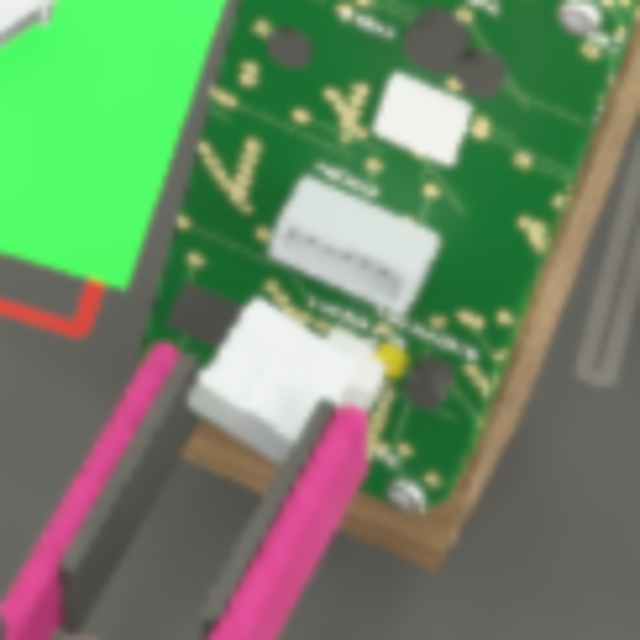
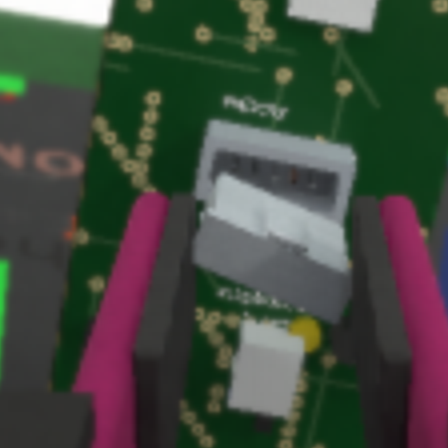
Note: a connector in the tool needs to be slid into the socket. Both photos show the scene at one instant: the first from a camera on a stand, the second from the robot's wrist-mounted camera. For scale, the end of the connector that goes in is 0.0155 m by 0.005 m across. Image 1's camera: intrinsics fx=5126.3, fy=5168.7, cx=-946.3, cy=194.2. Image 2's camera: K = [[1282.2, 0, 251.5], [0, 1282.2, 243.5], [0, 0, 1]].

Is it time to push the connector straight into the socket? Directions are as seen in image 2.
No. Twist the connector 13.3 deg counterclockwise, as seen from its tail end. Then push it straight in.
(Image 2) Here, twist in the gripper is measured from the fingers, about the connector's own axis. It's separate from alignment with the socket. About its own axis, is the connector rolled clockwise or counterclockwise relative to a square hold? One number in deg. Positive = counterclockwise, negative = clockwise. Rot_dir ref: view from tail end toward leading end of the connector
-24.2
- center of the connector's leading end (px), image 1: (300, 338)
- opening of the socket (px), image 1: (342, 265)
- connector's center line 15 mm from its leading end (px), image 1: (253, 419)
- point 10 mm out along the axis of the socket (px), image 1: (312, 318)
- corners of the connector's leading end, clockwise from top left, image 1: (256, 295), (360, 362), (344, 381), (241, 315)
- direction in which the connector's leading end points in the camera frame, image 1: [0.52, -0.67, 0.53]
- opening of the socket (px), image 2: (274, 181)
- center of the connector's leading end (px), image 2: (273, 217)
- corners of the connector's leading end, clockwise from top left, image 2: (220, 171), (344, 226), (325, 263), (202, 209)
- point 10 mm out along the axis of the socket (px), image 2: (273, 207)
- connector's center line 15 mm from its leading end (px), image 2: (272, 264)
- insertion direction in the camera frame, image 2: [0.02, -0.34, 0.94]
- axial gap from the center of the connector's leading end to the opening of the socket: 14 mm
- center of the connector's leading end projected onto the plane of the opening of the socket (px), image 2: (274, 181)
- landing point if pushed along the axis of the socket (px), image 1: (342, 265)
